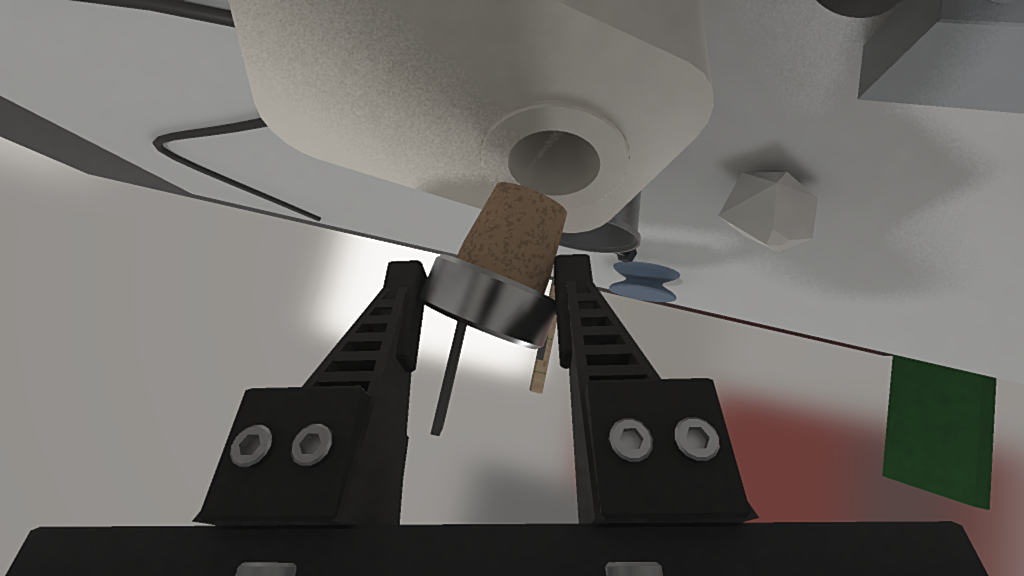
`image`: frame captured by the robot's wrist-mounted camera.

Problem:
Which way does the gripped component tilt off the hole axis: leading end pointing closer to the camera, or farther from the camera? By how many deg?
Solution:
closer, 23°
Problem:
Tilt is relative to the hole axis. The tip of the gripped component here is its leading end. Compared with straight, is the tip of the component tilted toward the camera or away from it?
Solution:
The tip is tilted 23° toward the camera.
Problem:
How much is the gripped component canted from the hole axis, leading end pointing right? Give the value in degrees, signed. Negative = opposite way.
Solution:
16
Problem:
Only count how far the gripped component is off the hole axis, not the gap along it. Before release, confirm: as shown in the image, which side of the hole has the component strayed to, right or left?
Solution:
Left
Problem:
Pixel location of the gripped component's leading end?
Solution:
[531, 200]
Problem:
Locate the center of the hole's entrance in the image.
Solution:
[553, 166]
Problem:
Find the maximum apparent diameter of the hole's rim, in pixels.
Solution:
92 px
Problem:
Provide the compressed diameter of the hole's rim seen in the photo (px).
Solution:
65 px
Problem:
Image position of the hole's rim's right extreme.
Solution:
[599, 170]
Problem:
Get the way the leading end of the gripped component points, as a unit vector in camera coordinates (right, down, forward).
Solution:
[0.38, -0.92, 0.04]
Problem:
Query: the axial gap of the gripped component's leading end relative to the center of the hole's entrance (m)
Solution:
0.0094 m
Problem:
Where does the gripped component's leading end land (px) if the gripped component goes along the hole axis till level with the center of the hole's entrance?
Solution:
[535, 165]
